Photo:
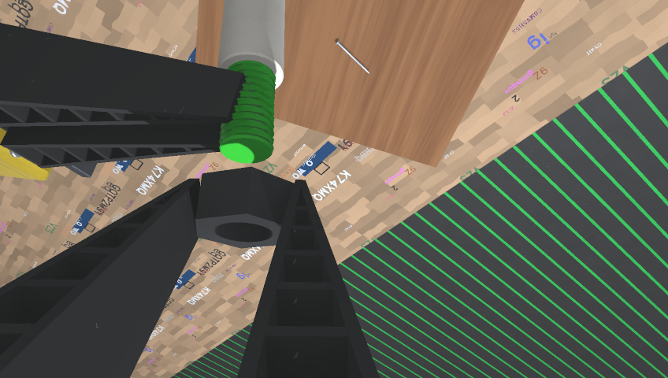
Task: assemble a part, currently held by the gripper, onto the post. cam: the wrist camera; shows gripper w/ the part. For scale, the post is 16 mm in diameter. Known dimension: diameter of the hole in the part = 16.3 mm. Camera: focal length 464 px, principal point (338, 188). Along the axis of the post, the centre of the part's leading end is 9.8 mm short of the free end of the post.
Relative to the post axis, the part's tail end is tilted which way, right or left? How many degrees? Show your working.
Leading end at (248, 188)
10 mm back along its center line: (244, 220)
If it were straight, that would be at (246, 220)
The difference has a component of 1.4 px left
At about 3.59 px/mm, that's 1.4 / 3.59 = 0.4 mm
Its tail end leans asin(0.4 / 10) = 2° that way, so its leading end points right
Answer: left, 2°
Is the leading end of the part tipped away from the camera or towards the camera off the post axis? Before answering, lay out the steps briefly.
If it were straight, the part would be seen about 64° from end-on
It's seen about 66° from end-on
Its tail end leans 66 - 64 = 2° away from the camera, so its leading end points towards the camera
Answer: towards
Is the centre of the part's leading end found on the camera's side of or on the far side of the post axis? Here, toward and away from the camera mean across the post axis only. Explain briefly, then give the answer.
Leading end at (248, 188), post at (246, 151)
Gap along the axis ≈ 9.8 mm
Pushed straight on, it lands at (249, 159)
Its miss has a component of 8.2 px away from the camera
Scale that way ≈ 1.69 px/mm
Offset = 8.2 / 1.69 = 4.9 mm
Answer: far side
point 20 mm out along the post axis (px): (242, 214)
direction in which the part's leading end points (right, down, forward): [0.01, -0.91, 0.42]
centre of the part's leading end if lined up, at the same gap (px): (244, 181)
